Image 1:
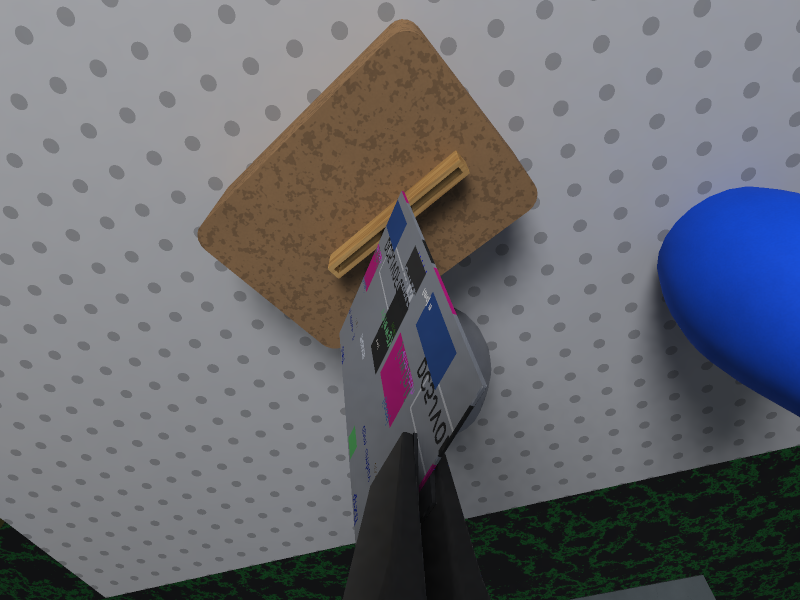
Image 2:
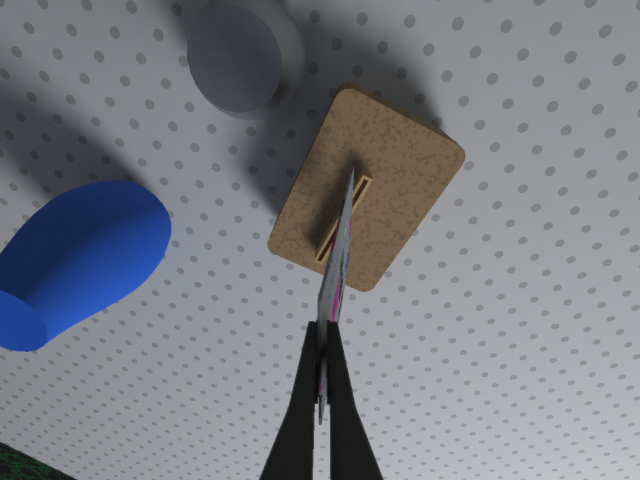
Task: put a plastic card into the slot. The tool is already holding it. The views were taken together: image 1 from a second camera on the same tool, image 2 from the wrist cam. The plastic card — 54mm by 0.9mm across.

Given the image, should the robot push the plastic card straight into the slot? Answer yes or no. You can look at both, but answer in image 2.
No. Tilt the plastic card's tail end 6.2° right and 3.6° closer to the camera, pivoting on its tip. Turn it 25.4° clockwise, as seen from its tail end. Shift the plastic card 4.8 mm left and 10.7 mm farther from the camera. Then push it straight in.
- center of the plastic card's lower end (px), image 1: x=369, y=267
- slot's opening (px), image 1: x=394, y=223
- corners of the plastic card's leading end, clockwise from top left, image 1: x=399, y=194, x=402, y=195, x=343, y=330, x=340, y=329
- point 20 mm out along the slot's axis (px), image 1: x=395, y=251
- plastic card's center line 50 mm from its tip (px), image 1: x=389, y=367
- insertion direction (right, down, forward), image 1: [-0.02, -0.55, 0.83]
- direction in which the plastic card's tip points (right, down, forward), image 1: [-0.14, -0.53, 0.84]
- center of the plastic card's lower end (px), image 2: x=350, y=217
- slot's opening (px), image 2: x=341, y=223
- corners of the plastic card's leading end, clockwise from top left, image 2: x=352, y=168, x=354, y=168, x=349, y=260, x=347, y=259
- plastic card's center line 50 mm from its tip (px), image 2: x=336, y=286
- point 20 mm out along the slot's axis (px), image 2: x=340, y=242
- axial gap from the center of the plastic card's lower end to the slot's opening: 15.0 mm
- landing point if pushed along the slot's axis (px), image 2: x=350, y=205
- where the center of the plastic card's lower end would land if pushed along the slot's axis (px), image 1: x=370, y=245

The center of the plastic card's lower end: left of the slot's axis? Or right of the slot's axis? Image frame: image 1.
left

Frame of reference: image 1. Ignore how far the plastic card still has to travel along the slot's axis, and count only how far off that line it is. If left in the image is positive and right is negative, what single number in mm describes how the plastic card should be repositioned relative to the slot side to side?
-8.1 mm
